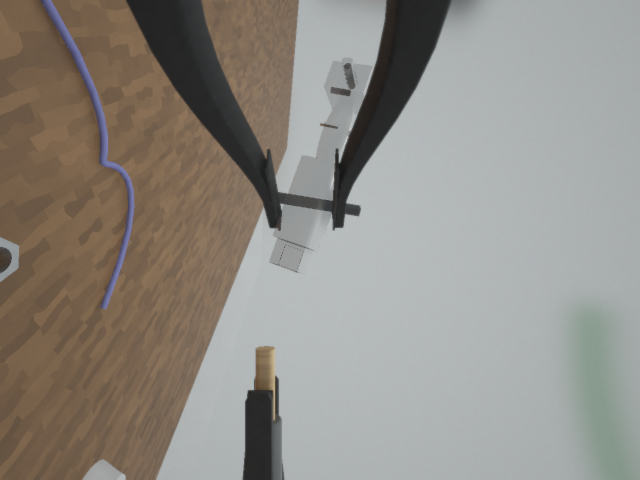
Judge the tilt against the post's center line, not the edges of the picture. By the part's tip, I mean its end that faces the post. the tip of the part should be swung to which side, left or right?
right
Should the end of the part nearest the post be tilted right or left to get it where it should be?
right
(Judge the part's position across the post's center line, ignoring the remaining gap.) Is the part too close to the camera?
No.
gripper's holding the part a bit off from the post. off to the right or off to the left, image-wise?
to the right
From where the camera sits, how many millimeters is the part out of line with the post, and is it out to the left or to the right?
8 mm, to the right
